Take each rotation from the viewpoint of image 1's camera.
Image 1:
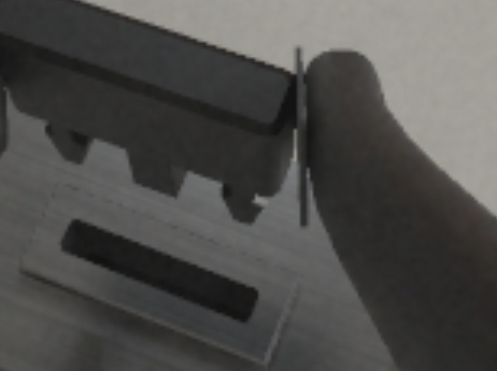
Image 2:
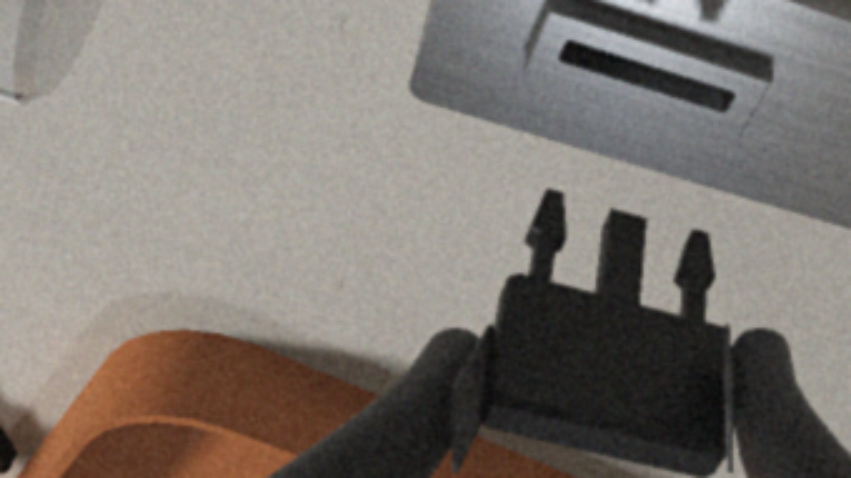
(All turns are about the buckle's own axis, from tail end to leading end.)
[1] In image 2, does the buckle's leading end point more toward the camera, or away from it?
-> away

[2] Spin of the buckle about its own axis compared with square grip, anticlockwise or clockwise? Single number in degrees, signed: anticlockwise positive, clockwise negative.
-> -21

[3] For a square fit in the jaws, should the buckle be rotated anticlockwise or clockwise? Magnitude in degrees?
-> anticlockwise, 21°
